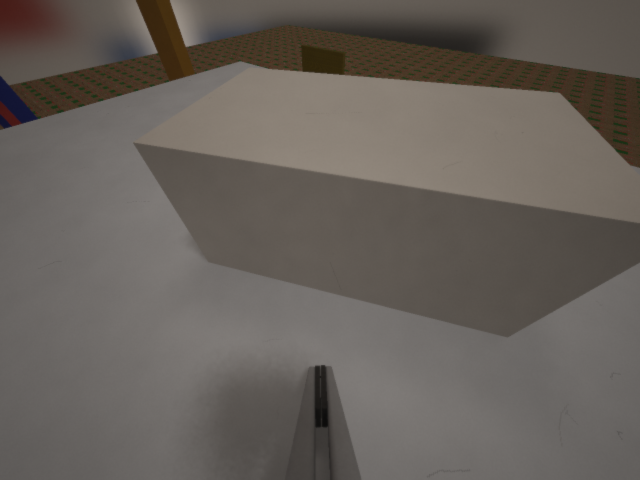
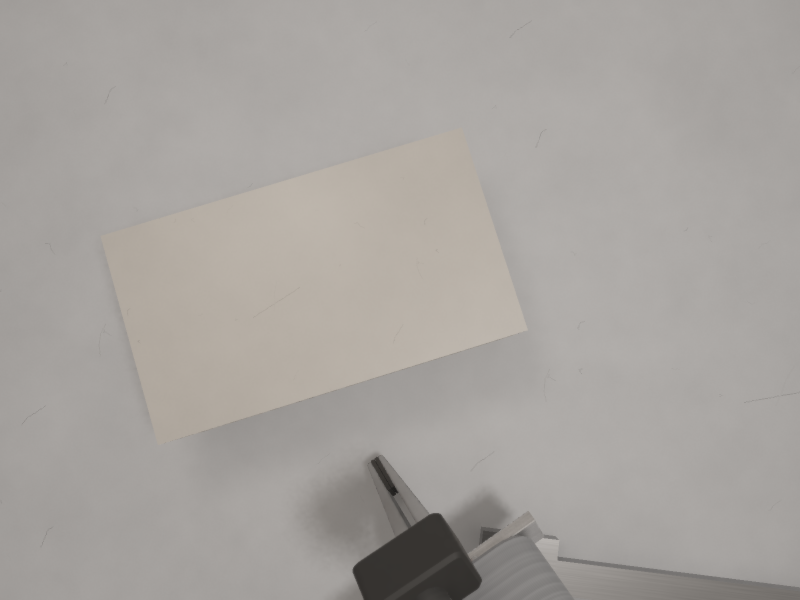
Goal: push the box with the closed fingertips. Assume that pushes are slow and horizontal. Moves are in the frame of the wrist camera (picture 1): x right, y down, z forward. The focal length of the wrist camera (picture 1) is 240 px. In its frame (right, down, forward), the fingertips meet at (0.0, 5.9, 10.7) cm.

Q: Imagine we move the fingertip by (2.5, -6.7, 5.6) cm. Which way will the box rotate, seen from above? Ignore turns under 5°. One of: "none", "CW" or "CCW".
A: none
